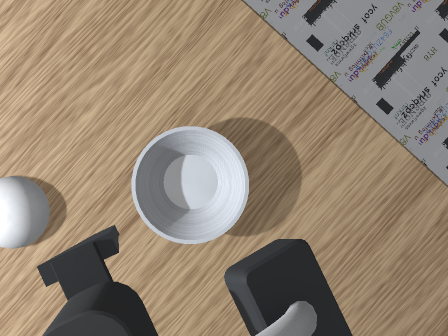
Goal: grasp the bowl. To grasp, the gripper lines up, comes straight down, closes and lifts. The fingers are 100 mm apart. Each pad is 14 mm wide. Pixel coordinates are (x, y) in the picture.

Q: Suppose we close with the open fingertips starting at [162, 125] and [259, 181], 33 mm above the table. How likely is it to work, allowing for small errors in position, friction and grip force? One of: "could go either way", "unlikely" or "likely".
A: could go either way
